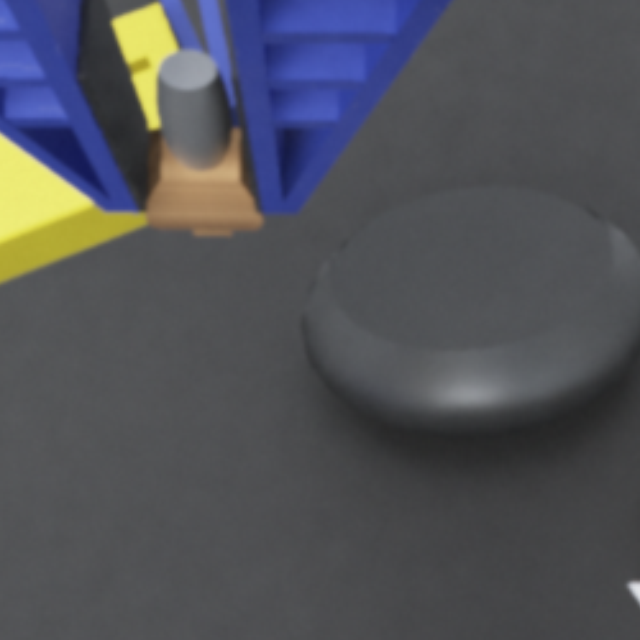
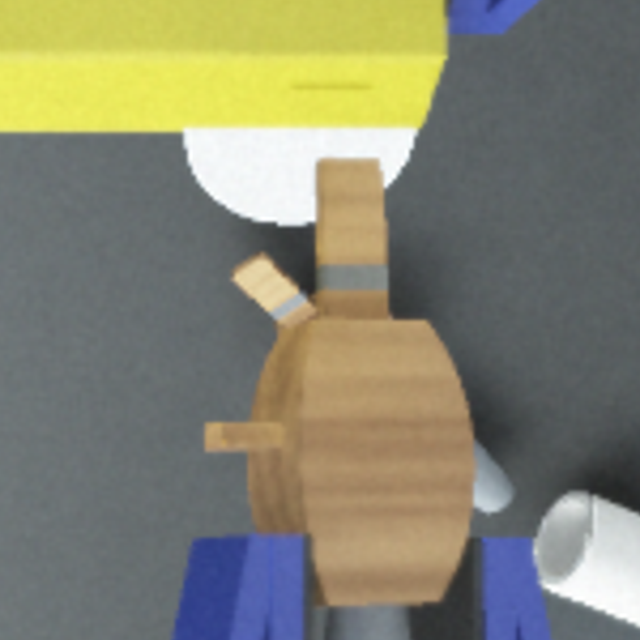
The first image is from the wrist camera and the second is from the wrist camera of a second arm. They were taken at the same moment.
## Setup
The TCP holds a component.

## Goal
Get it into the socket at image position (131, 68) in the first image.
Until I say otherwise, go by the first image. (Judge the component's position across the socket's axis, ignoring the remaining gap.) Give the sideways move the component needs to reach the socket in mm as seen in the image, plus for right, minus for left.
-3.1 mm
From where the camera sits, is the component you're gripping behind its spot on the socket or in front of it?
In front
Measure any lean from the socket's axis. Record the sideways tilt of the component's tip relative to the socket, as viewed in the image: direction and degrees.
Left, 2°
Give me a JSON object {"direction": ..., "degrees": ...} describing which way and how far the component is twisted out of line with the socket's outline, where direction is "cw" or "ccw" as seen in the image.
{"direction": "cw", "degrees": 23}
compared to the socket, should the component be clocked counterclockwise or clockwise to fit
counterclockwise
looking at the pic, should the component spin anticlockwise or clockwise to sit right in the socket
anticlockwise
